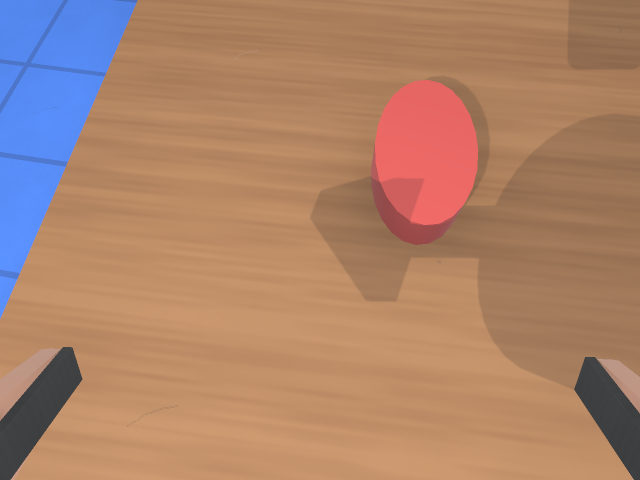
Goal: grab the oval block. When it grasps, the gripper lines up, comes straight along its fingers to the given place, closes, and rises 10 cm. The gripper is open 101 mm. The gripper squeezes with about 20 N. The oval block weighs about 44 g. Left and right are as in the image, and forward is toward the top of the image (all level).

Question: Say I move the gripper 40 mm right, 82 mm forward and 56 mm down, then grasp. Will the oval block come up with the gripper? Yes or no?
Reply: No

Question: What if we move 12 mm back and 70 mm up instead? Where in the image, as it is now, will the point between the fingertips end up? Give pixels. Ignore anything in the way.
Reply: (310, 412)

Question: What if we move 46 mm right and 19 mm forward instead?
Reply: (532, 275)

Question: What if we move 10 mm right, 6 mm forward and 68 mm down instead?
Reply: (355, 377)
